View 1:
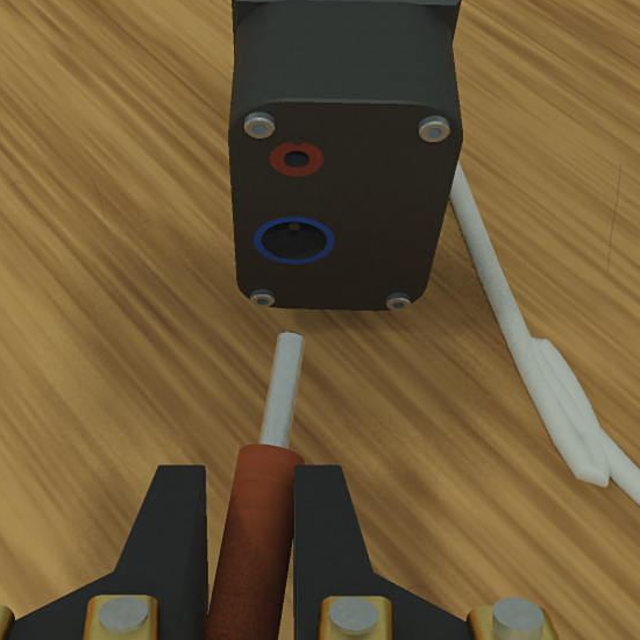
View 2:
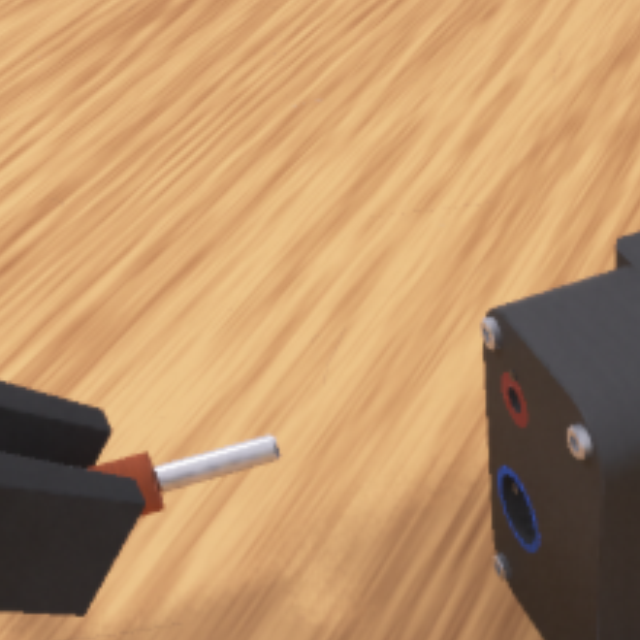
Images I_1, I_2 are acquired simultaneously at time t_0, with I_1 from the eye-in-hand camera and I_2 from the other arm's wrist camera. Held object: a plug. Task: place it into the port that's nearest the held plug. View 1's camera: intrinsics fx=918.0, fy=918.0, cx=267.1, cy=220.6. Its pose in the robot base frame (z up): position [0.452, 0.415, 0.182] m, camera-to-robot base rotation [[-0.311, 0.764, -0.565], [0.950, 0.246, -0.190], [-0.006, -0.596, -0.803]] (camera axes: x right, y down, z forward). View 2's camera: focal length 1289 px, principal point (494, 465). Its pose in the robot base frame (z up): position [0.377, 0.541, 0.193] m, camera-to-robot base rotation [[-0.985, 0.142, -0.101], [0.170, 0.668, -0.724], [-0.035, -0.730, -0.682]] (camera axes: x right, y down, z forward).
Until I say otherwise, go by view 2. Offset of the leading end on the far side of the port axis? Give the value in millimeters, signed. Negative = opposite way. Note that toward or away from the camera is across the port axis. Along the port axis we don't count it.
-4.2

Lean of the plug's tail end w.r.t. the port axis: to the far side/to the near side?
far side

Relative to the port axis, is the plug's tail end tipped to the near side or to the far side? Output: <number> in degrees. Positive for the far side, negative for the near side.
7.5

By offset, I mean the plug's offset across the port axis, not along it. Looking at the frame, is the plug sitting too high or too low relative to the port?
Too high

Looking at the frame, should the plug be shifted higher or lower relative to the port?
Lower

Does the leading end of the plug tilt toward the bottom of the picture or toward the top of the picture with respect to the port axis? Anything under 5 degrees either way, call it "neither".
neither

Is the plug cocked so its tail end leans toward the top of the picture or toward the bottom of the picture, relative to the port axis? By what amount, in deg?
2.9 degrees up

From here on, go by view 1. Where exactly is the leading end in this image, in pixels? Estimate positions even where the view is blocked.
(292, 335)

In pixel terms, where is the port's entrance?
(296, 159)

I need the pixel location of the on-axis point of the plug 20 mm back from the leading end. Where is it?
(269, 471)

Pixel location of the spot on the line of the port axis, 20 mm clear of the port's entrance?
(294, 254)

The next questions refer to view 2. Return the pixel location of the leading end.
(277, 446)

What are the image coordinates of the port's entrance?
(514, 399)

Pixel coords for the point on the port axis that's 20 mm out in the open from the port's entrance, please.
(397, 439)

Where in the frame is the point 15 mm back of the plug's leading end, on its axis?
(176, 474)

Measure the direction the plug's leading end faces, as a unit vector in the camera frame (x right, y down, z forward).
[0.95, -0.28, 0.17]

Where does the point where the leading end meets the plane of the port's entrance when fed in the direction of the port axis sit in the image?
(513, 367)

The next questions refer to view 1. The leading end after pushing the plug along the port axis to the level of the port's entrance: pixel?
(296, 134)

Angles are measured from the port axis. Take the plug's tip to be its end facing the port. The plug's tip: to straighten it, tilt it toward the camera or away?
Away, by 2.9°.
